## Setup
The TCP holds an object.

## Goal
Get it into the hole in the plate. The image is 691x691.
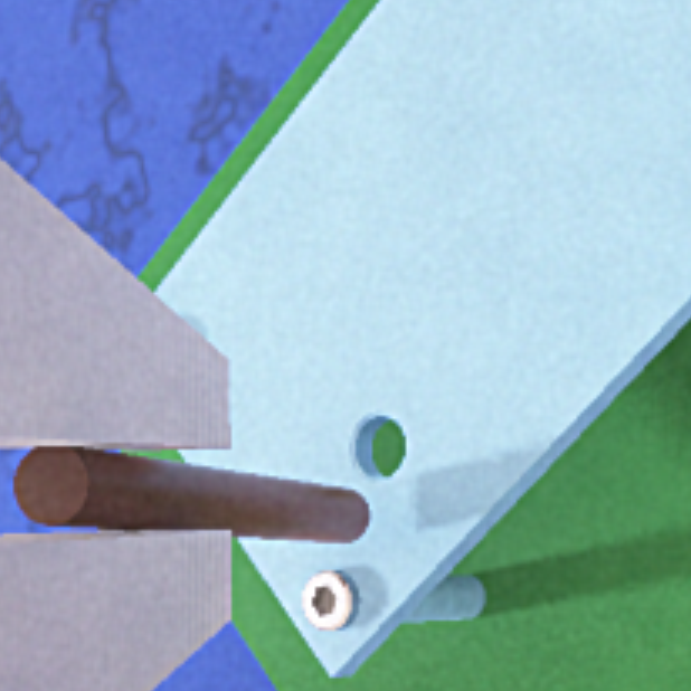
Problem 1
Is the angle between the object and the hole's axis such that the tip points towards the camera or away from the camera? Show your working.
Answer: If it were straight, the object would be seen about 37° from end-on
It's seen about 20° from end-on
Its rear end leans 37 - 20 = 17° towards the camera, so its tip points away from the camera
So: Away

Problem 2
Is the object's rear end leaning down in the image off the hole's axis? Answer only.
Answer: No
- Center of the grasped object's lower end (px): (343, 515)
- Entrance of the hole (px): (378, 447)
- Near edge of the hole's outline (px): (404, 448)
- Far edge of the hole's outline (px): (352, 445)
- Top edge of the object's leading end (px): (345, 487)
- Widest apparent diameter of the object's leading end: 57 px
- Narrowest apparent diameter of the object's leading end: 53 px
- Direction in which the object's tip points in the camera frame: [0.28, 0.03, 0.96]
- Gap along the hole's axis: 3.3 mm
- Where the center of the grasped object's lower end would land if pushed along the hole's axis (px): (363, 516)
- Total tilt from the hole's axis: 17 deg
